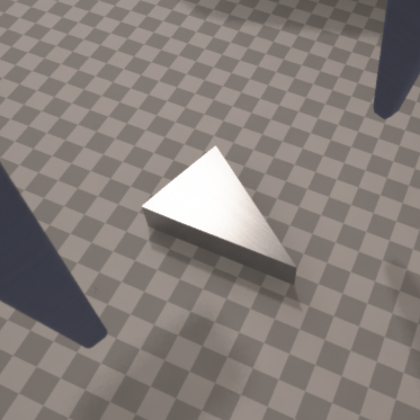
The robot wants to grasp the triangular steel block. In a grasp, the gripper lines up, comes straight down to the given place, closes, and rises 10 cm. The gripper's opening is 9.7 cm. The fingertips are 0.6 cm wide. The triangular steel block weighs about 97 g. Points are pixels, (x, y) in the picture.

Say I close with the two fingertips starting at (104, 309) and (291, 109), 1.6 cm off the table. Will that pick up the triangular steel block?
No
